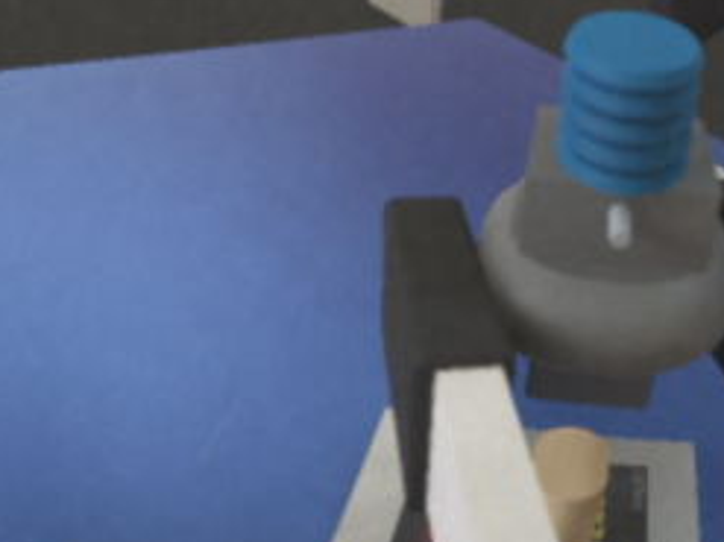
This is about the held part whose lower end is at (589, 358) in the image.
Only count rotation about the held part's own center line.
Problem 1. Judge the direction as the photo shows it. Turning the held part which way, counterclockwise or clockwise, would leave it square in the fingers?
Counterclockwise
